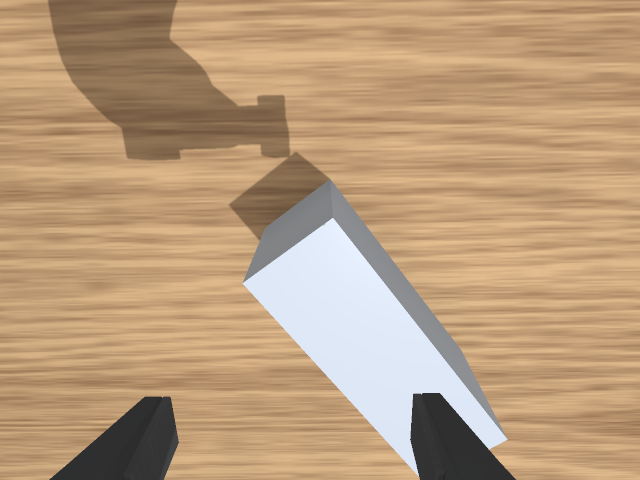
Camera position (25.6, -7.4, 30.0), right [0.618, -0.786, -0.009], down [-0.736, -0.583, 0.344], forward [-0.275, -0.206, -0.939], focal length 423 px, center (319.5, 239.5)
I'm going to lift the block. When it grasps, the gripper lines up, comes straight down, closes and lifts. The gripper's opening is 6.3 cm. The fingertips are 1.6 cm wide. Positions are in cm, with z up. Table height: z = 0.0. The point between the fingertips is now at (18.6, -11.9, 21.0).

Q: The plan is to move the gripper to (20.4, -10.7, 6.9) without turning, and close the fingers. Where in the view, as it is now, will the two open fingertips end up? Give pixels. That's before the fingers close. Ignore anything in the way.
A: (257, 203) and (368, 201)

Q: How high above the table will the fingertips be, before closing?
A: 6.9 cm

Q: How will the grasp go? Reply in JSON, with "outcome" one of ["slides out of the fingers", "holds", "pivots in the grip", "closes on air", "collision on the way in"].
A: {"outcome": "slides out of the fingers"}
